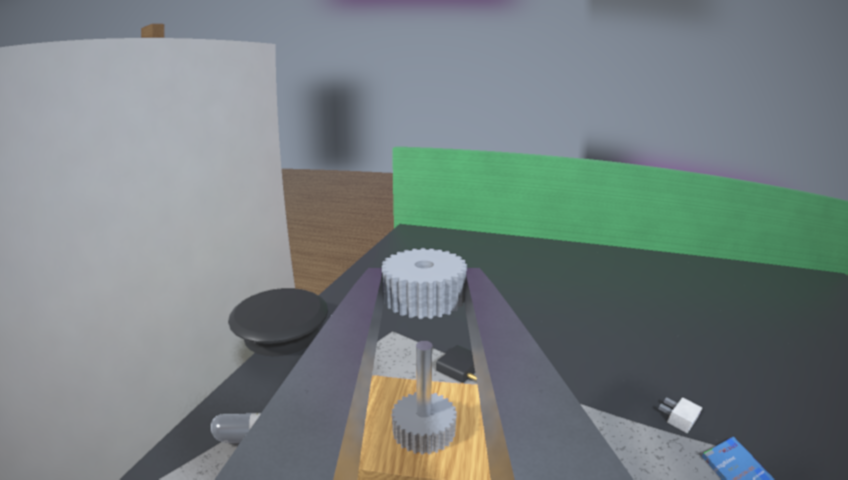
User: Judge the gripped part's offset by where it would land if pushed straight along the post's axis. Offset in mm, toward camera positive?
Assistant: 6 mm

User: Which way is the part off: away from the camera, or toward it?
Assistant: toward
